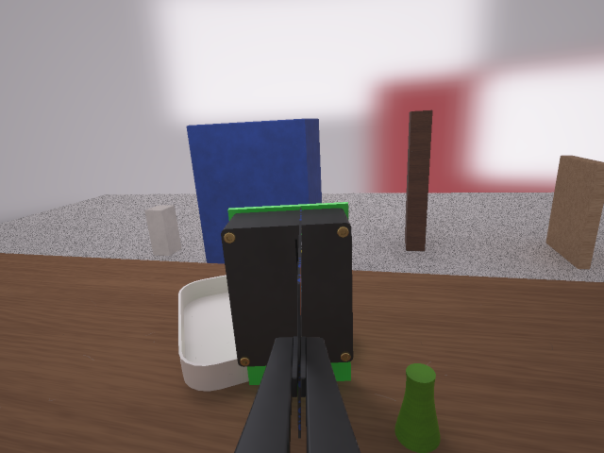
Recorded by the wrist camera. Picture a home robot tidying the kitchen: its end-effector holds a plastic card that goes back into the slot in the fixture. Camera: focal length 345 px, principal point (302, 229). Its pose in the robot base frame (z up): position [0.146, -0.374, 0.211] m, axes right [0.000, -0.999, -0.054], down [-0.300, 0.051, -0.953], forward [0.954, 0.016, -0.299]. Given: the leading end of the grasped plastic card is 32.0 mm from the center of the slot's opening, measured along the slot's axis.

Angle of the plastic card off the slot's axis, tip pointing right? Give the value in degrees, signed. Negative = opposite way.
0
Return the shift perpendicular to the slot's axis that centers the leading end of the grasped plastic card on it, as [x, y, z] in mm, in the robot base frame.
[0.0, 3.2, -28.0]
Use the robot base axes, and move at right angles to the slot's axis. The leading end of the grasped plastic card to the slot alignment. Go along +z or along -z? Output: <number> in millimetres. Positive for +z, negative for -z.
-28.0
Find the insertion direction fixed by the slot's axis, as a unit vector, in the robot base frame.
[1.00, 0.00, 0.00]
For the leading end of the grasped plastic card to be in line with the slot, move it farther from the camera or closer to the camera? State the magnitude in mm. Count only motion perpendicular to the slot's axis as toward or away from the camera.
28.2 mm farther
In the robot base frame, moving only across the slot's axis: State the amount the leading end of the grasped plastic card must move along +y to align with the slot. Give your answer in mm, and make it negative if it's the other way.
3.2
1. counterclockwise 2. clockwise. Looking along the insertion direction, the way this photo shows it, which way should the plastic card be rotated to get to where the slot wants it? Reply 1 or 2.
1
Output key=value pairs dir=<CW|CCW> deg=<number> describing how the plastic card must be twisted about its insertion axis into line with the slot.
dir=CCW deg=3
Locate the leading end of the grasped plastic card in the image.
(300, 257)
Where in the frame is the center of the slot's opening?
(298, 279)
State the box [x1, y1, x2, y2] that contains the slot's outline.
[295, 240, 301, 315]
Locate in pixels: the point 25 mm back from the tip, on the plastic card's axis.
(300, 277)
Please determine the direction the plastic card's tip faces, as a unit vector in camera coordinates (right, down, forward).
[0.00, -0.30, 0.95]
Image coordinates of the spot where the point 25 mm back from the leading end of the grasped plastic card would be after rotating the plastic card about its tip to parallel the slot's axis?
(300, 277)
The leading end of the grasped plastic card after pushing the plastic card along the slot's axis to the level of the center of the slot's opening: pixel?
(301, 237)
